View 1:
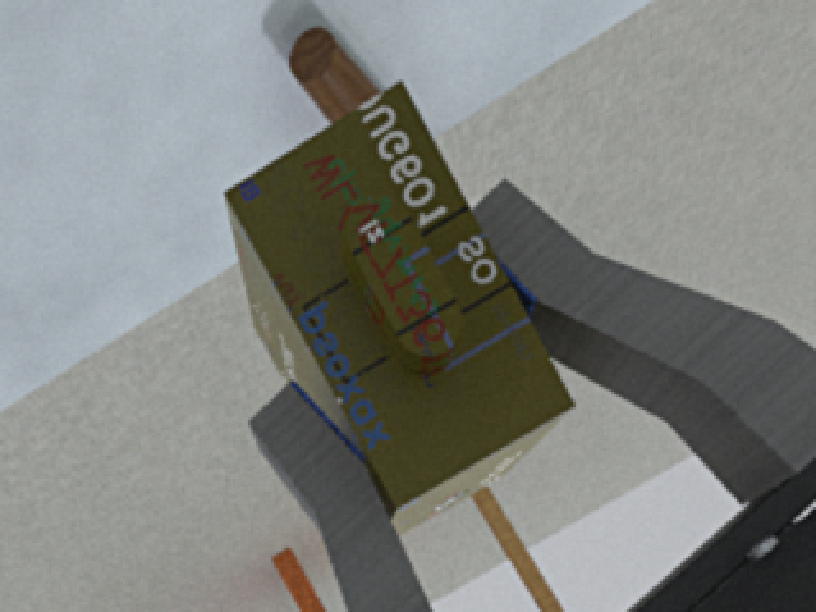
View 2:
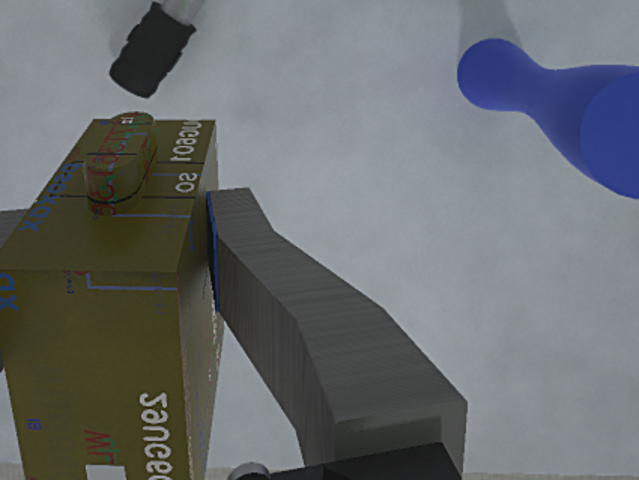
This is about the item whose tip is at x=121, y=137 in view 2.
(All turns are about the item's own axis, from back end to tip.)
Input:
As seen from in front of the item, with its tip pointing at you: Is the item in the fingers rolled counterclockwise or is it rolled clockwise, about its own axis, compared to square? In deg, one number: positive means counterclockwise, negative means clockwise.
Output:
-13
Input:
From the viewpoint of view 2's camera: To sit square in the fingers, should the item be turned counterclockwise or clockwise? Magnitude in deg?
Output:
13 degrees counterclockwise
